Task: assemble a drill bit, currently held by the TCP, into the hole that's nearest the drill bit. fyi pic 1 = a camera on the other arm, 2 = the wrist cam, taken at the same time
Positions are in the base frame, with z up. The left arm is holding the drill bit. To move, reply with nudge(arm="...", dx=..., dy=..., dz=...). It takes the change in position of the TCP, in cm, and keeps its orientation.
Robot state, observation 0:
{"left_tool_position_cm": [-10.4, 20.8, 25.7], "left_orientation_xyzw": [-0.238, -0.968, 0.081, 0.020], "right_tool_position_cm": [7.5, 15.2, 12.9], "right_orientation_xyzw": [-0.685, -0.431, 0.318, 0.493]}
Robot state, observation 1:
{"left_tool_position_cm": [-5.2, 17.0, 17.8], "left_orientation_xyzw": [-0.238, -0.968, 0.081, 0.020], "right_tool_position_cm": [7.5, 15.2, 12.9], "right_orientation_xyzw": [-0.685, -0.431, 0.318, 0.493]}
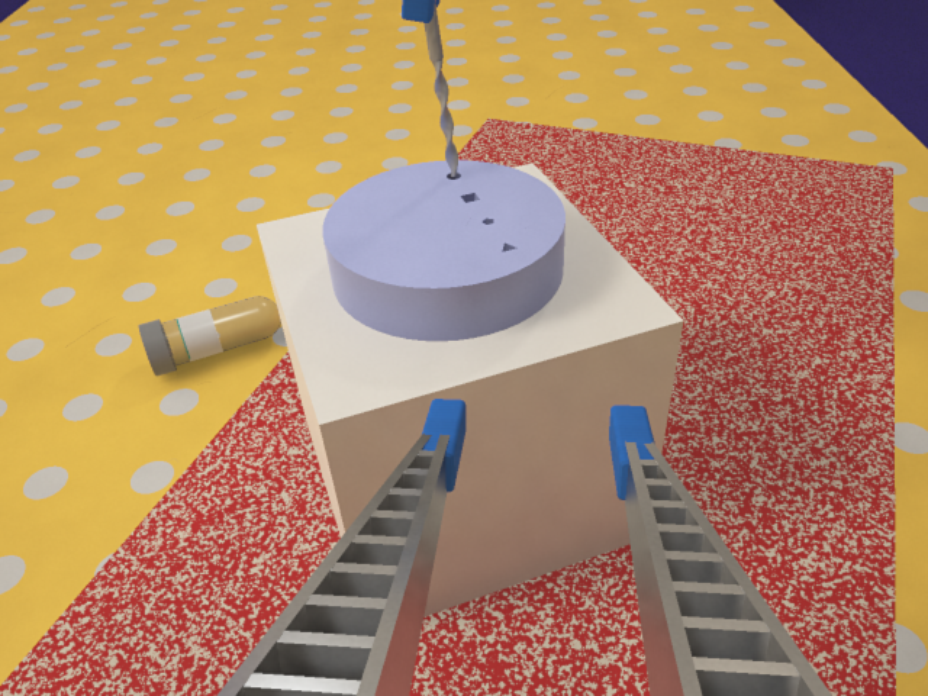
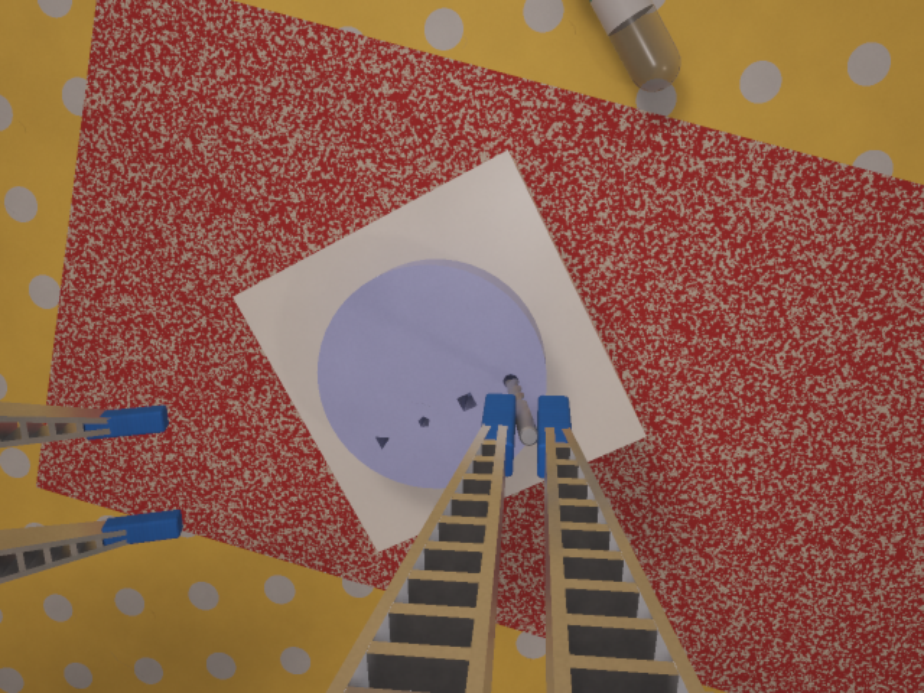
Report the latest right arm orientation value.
[-0.685, -0.431, 0.318, 0.493]

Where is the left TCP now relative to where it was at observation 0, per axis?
[5.2, -3.8, -7.9]

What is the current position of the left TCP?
[-5.2, 17.0, 17.8]

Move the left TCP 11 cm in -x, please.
nudge(arm="left", dx=-11.0, dy=0.0, dz=0.0)
